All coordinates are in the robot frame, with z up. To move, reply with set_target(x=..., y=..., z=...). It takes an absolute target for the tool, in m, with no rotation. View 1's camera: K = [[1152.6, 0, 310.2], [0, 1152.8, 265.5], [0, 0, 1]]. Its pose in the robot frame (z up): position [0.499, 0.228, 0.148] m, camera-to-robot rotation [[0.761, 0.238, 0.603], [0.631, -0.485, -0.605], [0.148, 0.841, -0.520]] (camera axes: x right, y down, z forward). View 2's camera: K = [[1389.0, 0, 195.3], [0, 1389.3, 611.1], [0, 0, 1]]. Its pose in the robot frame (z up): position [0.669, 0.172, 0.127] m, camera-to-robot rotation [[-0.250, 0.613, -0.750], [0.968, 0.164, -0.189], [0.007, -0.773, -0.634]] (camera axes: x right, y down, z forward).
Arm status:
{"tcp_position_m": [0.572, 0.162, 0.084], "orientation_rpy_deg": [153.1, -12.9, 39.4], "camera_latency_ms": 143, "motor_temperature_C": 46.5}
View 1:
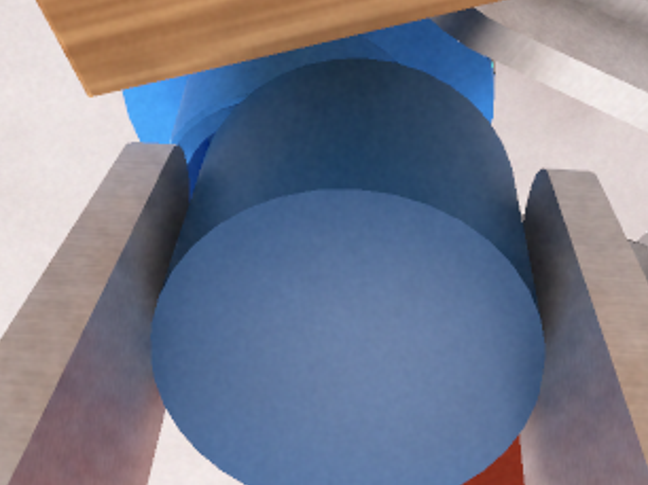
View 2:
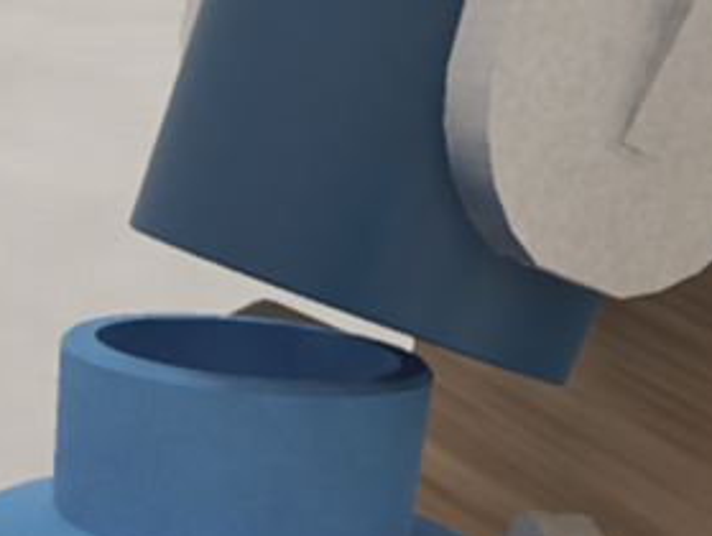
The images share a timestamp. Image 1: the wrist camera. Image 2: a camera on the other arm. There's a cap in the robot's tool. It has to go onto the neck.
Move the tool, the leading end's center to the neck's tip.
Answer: set_target(x=0.570, y=0.154, z=0.079)
